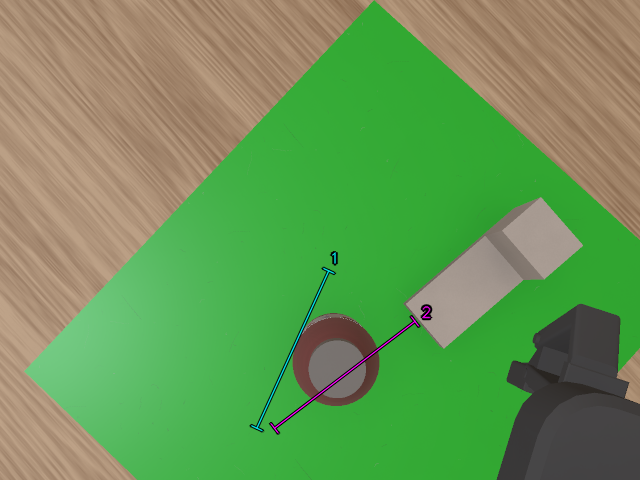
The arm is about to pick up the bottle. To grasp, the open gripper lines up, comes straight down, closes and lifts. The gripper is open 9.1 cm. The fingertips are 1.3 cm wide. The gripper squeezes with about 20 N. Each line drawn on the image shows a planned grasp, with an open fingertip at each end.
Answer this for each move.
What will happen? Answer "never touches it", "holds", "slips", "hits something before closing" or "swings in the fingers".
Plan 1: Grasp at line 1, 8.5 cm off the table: slips
